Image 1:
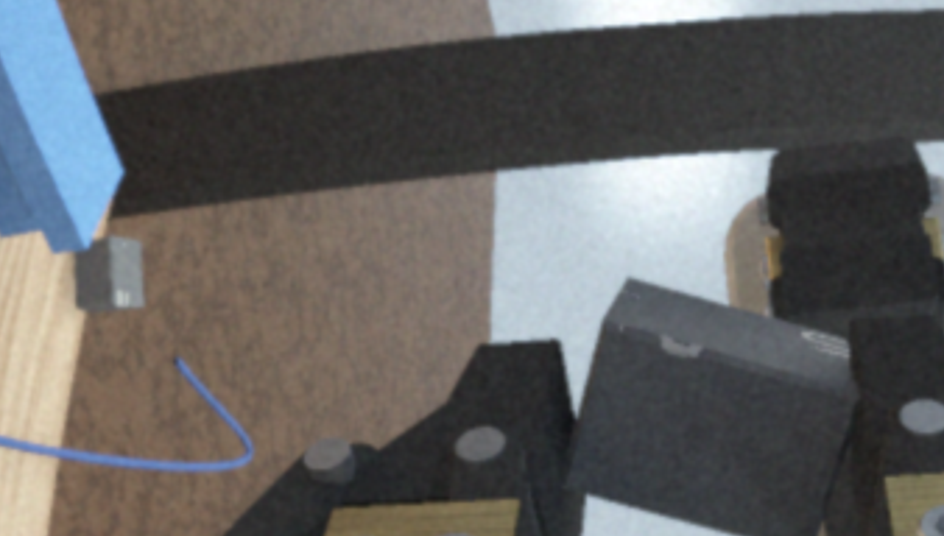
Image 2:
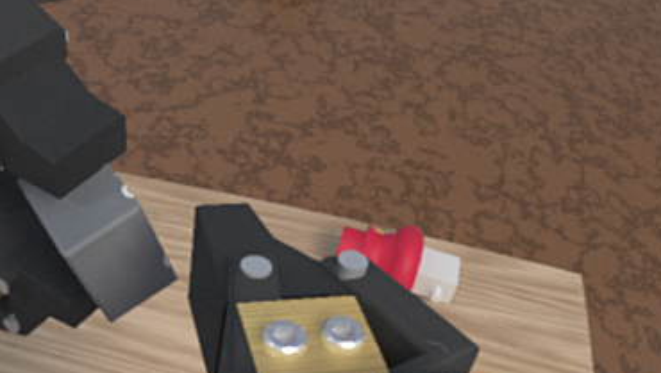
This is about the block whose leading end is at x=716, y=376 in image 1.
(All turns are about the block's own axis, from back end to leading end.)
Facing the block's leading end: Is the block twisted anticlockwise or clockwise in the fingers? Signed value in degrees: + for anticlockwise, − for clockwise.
20
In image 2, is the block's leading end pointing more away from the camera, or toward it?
toward
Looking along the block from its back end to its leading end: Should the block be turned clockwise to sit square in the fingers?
no
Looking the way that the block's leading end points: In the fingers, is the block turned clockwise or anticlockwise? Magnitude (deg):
20 deg clockwise
